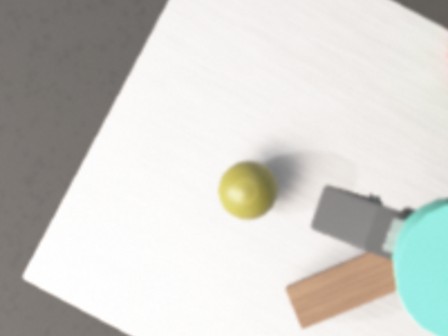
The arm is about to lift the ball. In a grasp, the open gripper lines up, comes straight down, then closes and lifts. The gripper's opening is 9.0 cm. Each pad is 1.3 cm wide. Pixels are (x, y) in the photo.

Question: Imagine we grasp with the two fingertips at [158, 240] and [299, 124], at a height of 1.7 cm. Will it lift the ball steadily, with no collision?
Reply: Yes.
